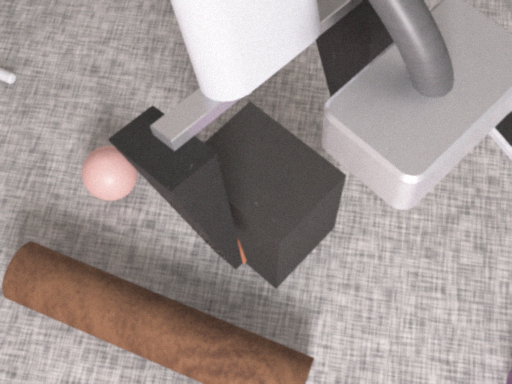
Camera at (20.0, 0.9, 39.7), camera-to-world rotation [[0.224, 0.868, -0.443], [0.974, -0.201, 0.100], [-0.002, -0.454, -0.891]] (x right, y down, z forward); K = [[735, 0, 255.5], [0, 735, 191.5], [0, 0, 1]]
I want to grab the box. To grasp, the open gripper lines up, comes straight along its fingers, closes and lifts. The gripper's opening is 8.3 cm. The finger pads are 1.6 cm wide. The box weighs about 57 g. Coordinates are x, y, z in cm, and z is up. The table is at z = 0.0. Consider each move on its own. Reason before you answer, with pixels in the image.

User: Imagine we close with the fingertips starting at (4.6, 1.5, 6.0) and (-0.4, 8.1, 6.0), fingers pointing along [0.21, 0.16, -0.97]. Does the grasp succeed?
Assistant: Open fingertips: (199, 227) and (301, 120)
Their height above the table: 6.0 cm
Way in: clear.
The fingers overlap it by 0.8 cm from their tips.
Width at the pads: 5.1 cm
Once gripped, the pads press on it head-on.
Weight: about 57 g
Center of mass: (263, 197)
The pads can hold that.
Answer: Yes

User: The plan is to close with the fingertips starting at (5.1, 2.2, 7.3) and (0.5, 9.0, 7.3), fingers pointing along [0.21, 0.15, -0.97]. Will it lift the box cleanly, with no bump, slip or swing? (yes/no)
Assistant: Open fingertips: (213, 223) and (324, 117)
Their height above the table: 7.3 cm
Way in: clear.
Between the pads: nothing. They close 0.5 cm short of it.
Answer: no

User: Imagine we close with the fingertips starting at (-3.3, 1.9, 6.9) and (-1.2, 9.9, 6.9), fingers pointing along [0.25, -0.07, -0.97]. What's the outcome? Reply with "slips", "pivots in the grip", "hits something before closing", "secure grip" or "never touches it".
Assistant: Open fingertips: (177, 89) and (331, 92)
Their height above the table: 6.9 cm
Way in: clear.
Between the pads: nothing. They close 0.4 cm short of it.
Answer: never touches it

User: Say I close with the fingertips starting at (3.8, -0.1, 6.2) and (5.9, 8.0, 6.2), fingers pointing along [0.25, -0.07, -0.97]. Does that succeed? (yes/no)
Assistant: Open fingertips: (165, 217) and (331, 221)
Their height above the table: 6.2 cm
Way in: clear.
The fingers overlap it by 0.6 cm from their tips.
They meet a corner or a slope.
That's too steep for friction to hold.
Answer: no
